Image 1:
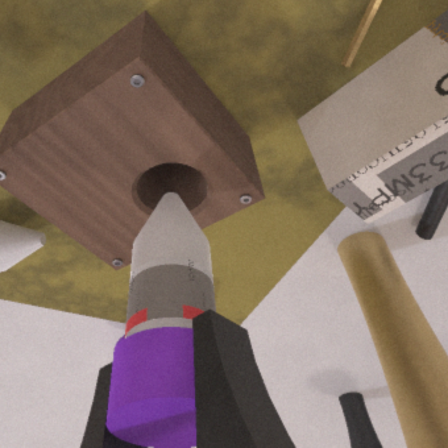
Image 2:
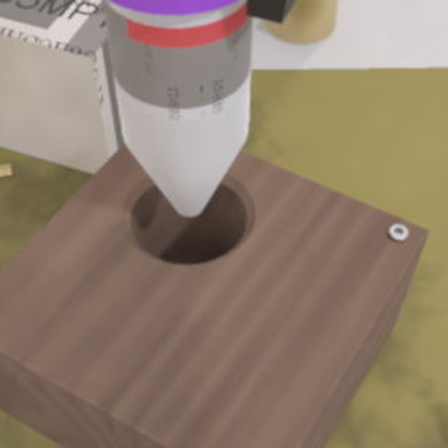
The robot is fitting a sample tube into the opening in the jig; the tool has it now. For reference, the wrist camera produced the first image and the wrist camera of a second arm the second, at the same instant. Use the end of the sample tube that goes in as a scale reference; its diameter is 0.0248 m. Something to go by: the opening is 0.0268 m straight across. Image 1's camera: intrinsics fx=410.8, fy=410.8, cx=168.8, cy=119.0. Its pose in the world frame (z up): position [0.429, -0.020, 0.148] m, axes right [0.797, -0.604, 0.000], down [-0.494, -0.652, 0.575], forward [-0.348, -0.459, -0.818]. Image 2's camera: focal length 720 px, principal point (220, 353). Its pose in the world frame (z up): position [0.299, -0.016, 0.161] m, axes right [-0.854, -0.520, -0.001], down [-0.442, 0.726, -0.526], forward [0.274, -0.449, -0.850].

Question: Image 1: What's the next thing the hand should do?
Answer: It's lined up and straight, so push it straight in.
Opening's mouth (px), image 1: (172, 193)
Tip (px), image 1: (171, 198)
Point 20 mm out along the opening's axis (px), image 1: (172, 236)
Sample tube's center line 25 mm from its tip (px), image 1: (171, 255)
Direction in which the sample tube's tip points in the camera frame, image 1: [0.00, -0.57, 0.82]
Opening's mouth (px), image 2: (188, 212)
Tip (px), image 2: (189, 206)
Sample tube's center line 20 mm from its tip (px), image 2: (185, 136)
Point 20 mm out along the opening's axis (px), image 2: (184, 144)
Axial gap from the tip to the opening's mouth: 2 mm
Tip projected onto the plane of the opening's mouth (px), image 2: (190, 213)
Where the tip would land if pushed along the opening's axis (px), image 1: (171, 193)
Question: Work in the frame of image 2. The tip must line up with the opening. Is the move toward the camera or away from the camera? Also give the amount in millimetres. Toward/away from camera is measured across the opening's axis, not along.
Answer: 0 mm
